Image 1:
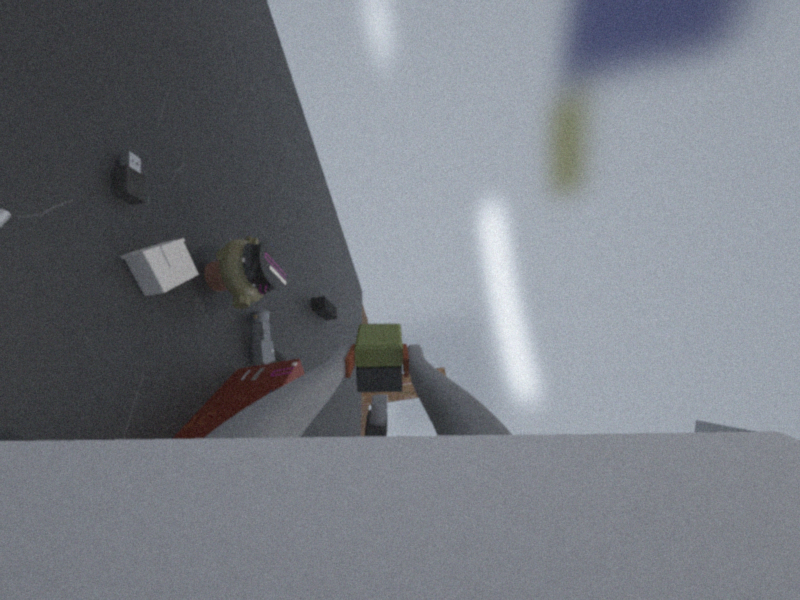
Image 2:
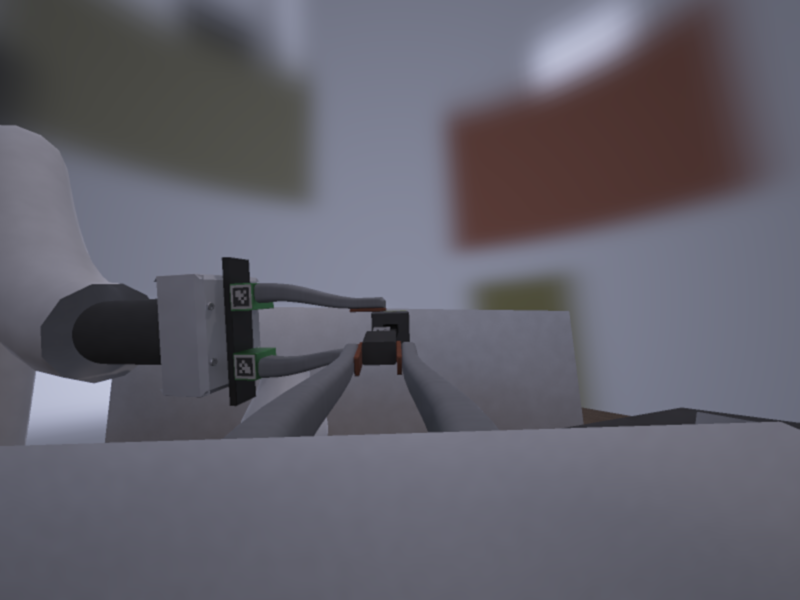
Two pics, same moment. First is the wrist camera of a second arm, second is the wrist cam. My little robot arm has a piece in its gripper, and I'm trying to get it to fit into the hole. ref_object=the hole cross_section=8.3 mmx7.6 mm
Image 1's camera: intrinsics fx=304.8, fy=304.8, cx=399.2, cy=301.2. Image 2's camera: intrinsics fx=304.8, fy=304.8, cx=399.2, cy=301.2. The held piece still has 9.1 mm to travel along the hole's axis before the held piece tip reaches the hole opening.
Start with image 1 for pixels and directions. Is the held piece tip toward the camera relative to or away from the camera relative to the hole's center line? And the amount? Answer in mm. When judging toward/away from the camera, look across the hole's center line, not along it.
toward, 4.6 mm
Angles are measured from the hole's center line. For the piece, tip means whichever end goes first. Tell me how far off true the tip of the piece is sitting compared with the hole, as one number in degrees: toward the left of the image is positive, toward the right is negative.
-6.8°
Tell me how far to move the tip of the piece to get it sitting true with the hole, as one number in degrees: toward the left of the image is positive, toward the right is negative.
6.8°
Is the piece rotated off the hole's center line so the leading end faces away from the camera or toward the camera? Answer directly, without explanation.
away
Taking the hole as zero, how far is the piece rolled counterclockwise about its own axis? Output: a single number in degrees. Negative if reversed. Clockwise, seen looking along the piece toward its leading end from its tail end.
0.0
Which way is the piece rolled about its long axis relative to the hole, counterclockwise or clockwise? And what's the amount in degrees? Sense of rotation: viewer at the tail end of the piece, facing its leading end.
0.0°
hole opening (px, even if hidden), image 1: [380, 377]
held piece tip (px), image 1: [379, 399]
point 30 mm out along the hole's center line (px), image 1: [381, 425]
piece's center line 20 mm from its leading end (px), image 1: [375, 432]
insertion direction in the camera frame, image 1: [0.01, -0.91, -0.42]
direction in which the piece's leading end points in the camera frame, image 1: [0.12, -0.92, -0.38]
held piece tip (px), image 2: [382, 334]
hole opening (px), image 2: [390, 331]
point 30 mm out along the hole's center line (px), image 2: [392, 339]
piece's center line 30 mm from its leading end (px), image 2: [379, 352]
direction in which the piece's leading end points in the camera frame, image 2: [-0.02, -0.14, 0.99]
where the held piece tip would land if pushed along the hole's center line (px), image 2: [382, 332]
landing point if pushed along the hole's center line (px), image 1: [379, 384]
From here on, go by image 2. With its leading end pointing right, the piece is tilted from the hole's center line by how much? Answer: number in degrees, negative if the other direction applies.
2.2
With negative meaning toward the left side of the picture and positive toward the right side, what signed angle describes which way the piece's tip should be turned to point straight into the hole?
-2.2°
